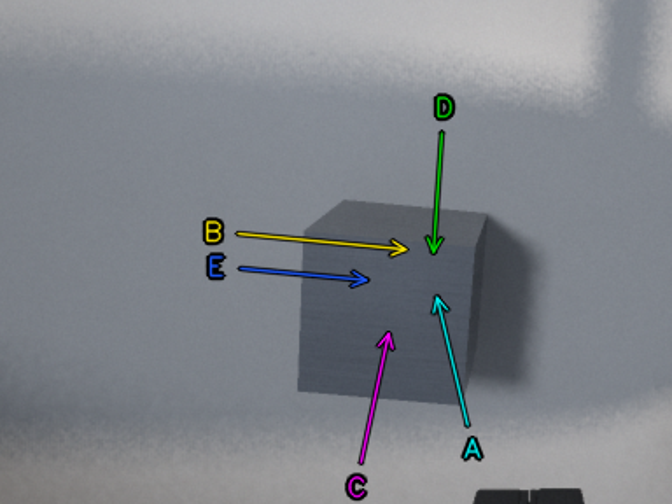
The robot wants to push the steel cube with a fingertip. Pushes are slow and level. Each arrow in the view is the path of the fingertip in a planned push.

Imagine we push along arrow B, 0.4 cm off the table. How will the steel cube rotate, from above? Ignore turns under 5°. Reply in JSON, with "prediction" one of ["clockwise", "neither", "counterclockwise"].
{"prediction": "clockwise"}
